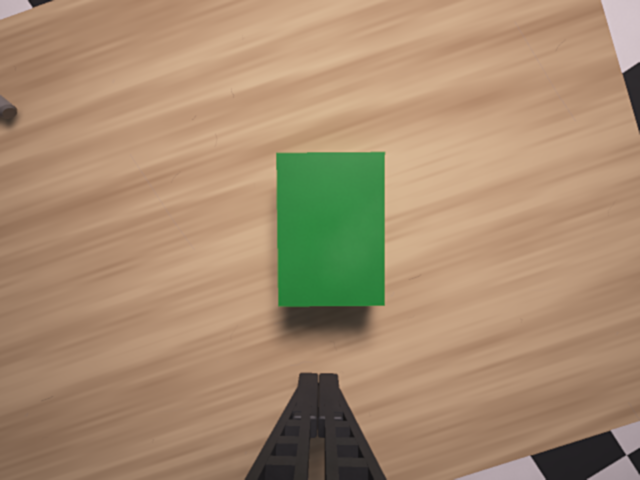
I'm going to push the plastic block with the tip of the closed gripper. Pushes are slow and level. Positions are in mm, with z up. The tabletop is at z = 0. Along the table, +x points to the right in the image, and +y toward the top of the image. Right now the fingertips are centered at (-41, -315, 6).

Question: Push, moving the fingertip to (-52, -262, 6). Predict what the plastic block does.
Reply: It slides, and turns clockwise by about 10° (seen from above).

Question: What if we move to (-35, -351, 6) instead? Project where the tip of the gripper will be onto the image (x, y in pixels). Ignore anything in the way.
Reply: (330, 457)
